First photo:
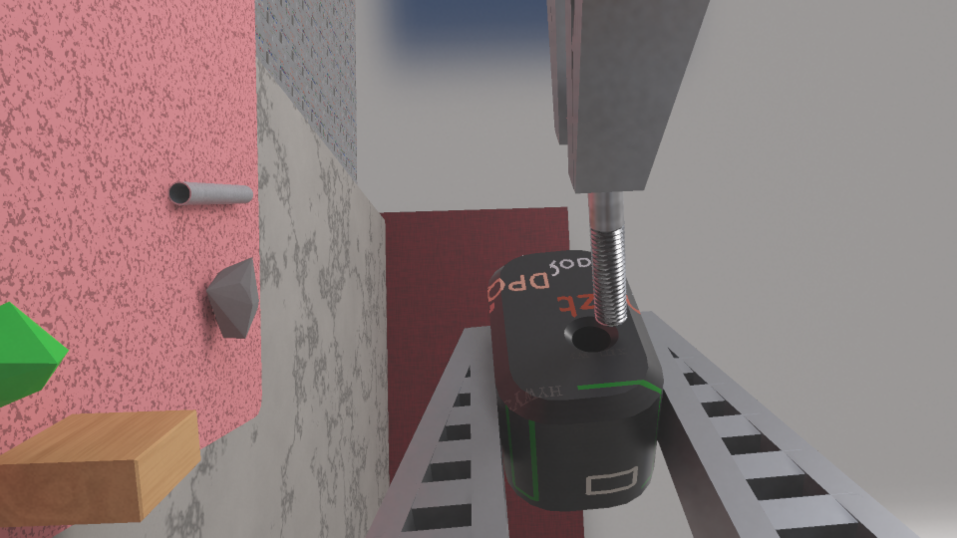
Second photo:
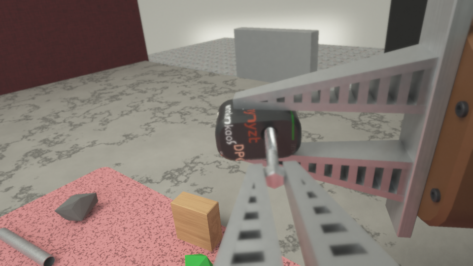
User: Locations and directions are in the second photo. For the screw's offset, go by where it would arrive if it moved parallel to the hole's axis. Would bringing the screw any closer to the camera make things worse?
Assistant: Yes
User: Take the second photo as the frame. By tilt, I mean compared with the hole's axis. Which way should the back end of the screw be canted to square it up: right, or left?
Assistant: It should be canted right.
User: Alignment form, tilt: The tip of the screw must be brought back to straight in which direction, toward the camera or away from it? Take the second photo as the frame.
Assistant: The tip must be brought back 3° away from the camera.
